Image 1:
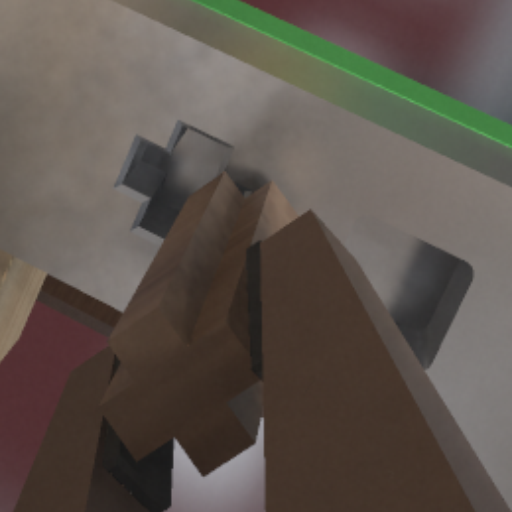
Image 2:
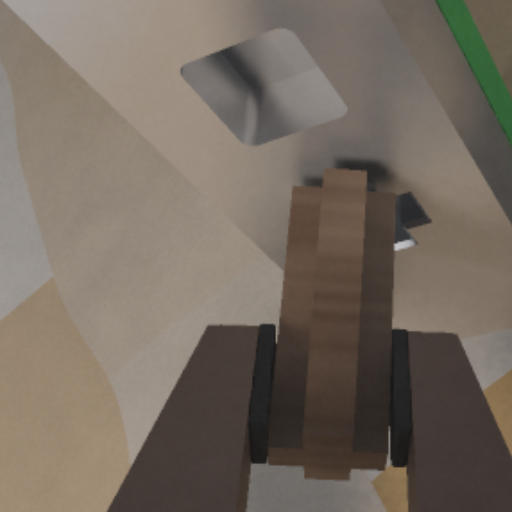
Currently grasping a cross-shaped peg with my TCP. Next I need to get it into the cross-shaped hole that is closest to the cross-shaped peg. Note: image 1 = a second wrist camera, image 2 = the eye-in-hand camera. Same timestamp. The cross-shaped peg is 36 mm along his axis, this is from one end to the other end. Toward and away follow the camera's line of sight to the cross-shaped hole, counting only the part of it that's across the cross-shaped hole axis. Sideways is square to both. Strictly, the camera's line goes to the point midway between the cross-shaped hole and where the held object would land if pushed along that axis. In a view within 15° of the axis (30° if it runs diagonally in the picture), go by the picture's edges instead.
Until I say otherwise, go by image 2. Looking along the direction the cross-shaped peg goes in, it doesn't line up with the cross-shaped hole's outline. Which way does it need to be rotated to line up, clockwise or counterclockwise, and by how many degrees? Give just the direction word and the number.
counterclockwise 29

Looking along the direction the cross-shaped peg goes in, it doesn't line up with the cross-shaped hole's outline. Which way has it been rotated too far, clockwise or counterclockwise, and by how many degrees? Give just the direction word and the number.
clockwise 29

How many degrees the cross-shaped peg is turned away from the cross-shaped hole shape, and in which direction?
29° clockwise

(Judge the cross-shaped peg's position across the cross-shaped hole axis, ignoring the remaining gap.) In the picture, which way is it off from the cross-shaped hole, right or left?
left

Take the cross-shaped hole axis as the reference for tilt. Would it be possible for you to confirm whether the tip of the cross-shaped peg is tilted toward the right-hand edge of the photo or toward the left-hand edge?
It is tilted toward the right-hand edge.

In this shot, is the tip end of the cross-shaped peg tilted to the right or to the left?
It's tilted to the right.

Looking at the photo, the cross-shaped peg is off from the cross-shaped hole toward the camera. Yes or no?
Yes

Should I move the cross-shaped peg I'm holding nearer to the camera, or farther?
I should move it farther.

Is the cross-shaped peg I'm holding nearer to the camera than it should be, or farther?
It's nearer than it should be.
